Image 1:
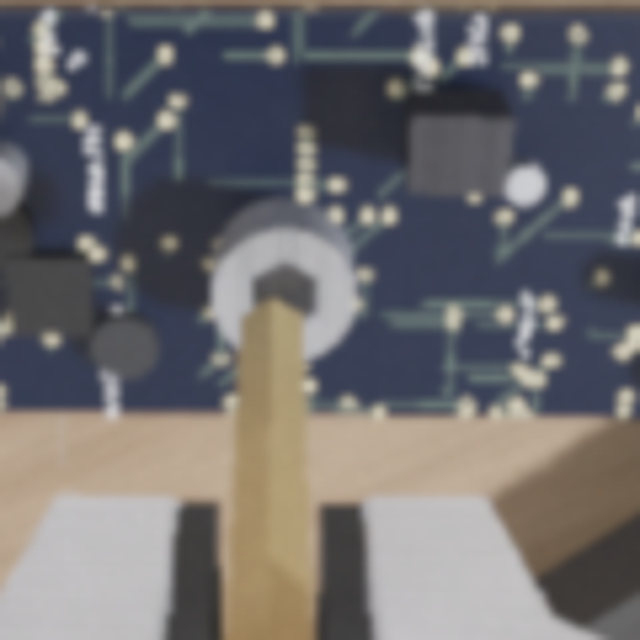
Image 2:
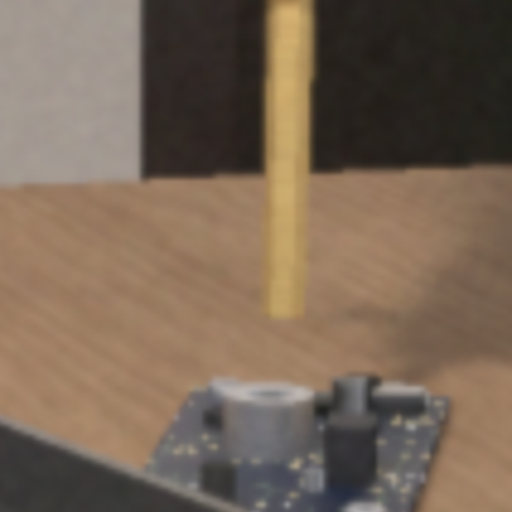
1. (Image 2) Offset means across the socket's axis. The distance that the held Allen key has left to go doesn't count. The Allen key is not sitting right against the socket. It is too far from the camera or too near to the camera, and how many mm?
Too far from the camera, by 1 mm.

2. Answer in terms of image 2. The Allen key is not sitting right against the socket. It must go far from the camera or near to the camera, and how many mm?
Near to the camera, by 1 mm.

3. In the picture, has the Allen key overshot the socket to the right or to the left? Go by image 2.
It has overshot to the right.
